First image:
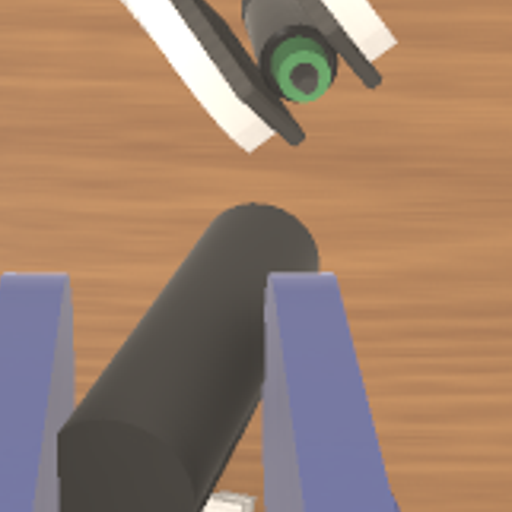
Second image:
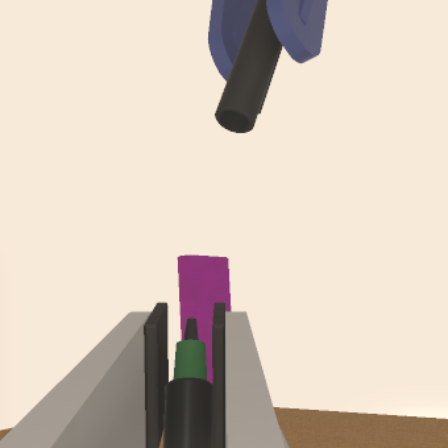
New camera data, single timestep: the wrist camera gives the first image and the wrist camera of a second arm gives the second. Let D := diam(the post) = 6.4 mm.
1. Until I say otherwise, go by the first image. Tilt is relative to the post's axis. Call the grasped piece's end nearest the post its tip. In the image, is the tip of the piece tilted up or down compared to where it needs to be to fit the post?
up
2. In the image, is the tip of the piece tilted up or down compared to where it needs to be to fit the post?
up
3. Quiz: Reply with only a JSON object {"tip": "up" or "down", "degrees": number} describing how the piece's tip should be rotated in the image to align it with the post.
{"tip": "down", "degrees": 6.3}
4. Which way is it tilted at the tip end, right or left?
right
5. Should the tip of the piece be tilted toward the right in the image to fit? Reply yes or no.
no
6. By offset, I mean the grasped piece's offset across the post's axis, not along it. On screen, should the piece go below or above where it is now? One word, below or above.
above
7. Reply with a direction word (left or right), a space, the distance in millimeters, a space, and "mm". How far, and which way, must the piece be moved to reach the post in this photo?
right 7.7 mm
